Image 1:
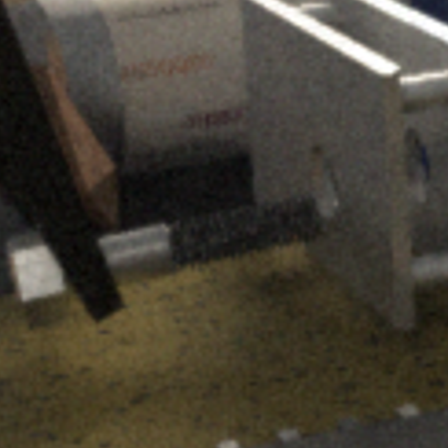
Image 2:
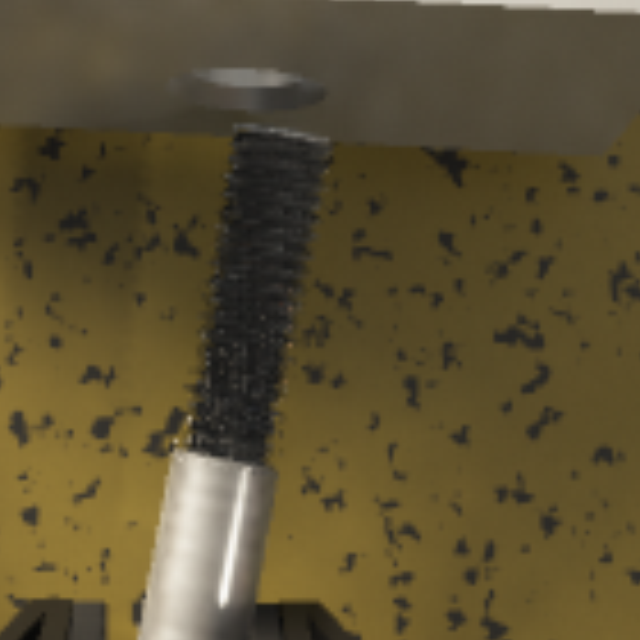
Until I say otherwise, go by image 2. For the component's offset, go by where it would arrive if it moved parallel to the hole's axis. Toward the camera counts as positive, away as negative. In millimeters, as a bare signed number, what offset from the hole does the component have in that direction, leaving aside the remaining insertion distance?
-4
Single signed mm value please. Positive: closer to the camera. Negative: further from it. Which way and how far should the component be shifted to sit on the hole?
4
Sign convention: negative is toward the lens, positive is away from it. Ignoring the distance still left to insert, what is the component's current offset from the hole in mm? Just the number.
4
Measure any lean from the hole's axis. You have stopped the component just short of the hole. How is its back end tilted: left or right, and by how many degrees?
Left, 7.9°
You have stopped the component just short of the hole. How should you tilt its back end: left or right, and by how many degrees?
Right, 7.9°
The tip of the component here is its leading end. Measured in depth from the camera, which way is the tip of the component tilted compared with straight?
Toward the camera
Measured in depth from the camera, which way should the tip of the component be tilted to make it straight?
Away from the camera
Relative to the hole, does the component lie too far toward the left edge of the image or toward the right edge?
It lies too far toward the right edge.
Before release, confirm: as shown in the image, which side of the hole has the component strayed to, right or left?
Right
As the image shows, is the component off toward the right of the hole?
Yes
